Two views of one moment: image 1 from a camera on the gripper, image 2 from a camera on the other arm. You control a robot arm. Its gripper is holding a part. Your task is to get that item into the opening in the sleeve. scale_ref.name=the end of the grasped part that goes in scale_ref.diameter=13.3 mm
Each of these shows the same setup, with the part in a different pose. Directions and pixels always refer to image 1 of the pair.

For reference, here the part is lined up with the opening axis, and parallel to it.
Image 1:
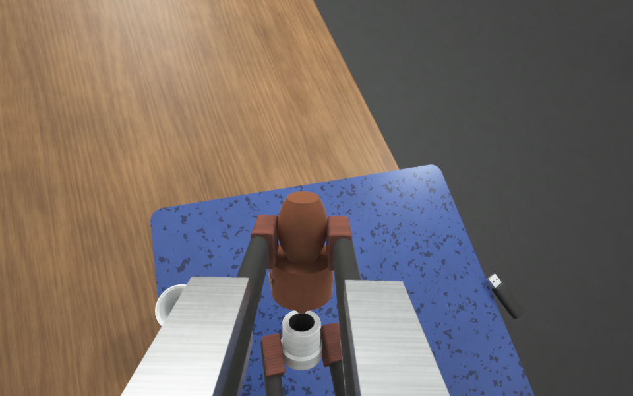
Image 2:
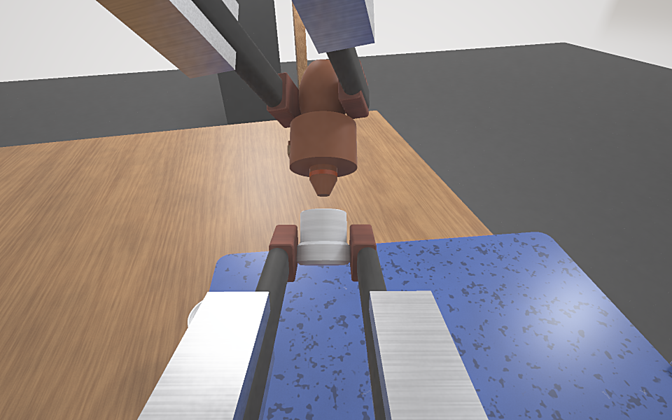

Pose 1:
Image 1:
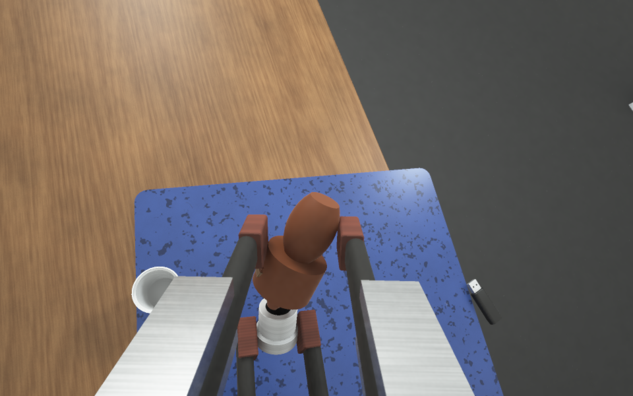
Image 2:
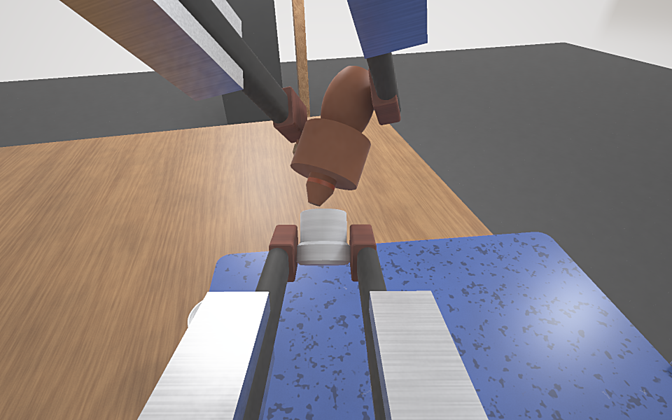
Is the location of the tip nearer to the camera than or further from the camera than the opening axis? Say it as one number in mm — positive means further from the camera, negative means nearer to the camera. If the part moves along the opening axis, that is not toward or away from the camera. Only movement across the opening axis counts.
-4.0
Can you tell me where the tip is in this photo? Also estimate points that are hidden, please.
(272, 305)
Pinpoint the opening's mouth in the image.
(278, 306)
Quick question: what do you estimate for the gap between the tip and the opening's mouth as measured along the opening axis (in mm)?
3.5 mm

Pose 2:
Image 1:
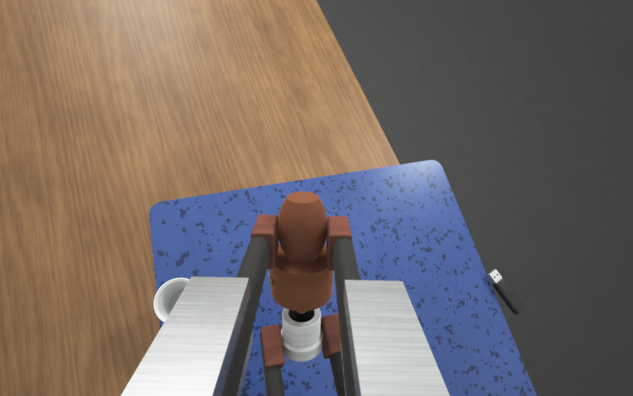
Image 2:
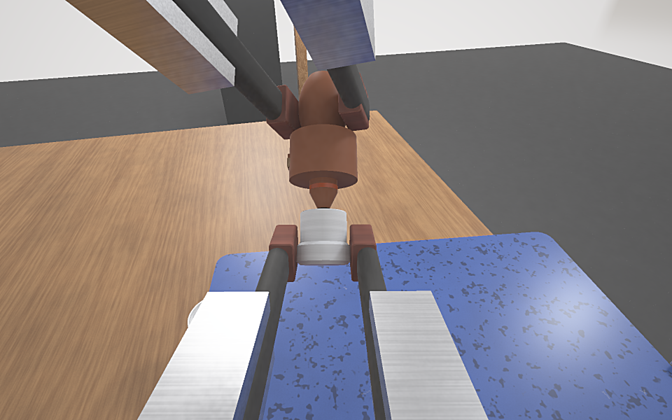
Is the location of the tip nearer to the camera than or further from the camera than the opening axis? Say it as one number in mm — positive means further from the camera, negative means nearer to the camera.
-0.1
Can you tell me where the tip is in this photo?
(301, 309)
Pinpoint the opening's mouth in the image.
(301, 312)
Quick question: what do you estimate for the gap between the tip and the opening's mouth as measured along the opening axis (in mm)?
2.1 mm

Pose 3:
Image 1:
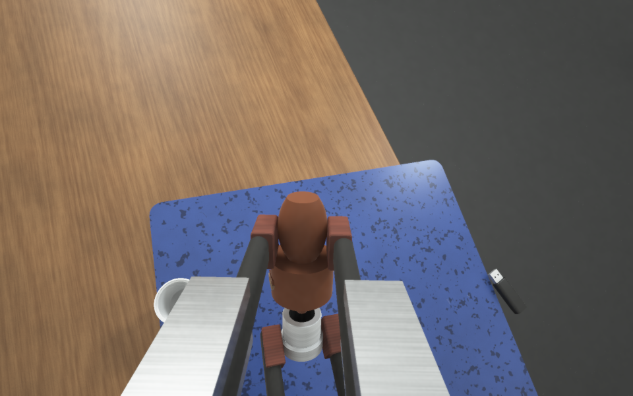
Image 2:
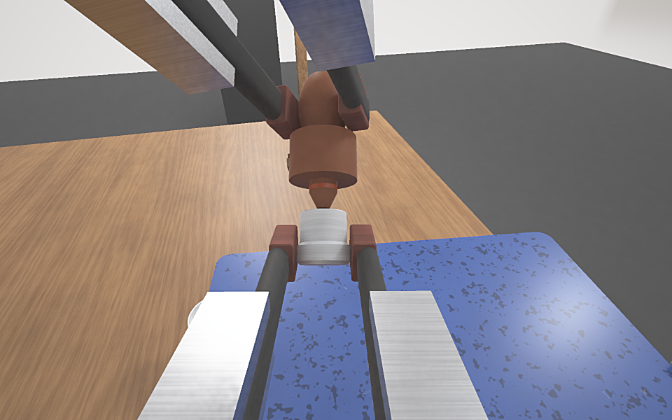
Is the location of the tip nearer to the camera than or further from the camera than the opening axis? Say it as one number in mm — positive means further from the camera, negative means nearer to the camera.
0.0
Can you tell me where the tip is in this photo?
(301, 309)
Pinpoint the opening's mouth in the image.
(301, 312)
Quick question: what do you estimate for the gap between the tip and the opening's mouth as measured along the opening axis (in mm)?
2.0 mm

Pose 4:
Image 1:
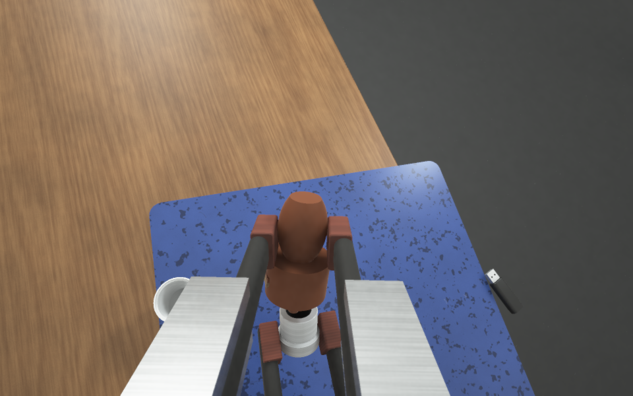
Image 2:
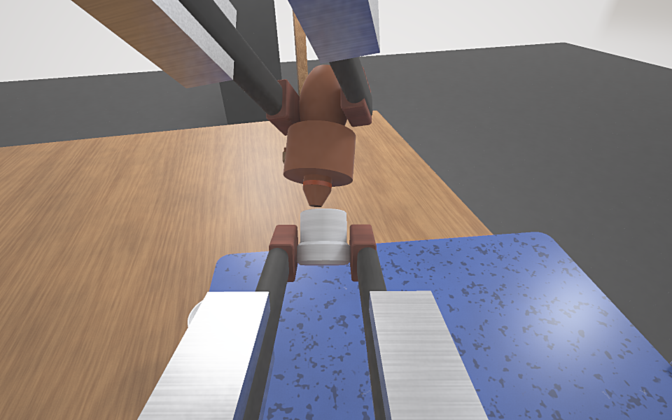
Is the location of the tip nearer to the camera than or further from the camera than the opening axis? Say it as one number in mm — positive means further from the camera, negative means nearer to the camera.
-3.4
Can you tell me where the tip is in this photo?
(293, 309)
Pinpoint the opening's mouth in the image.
(298, 309)
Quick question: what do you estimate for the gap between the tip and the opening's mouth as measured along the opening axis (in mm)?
2.7 mm

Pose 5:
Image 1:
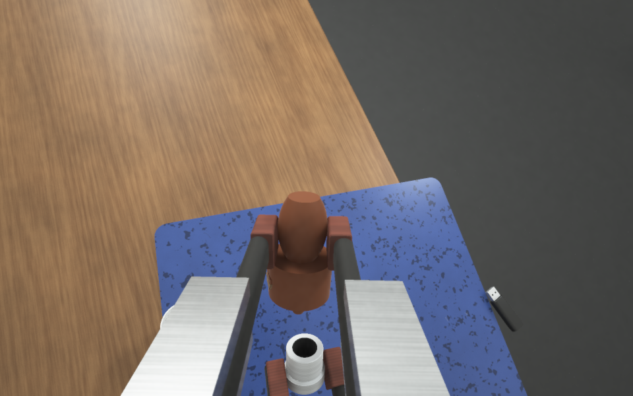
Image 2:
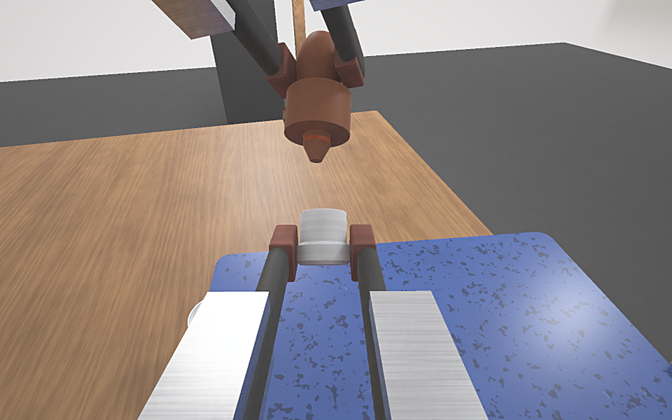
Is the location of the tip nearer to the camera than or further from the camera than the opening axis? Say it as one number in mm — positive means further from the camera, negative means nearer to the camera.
0.3
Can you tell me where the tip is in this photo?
(298, 310)
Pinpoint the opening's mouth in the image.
(304, 347)
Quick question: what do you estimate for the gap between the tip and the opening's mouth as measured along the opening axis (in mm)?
25.9 mm
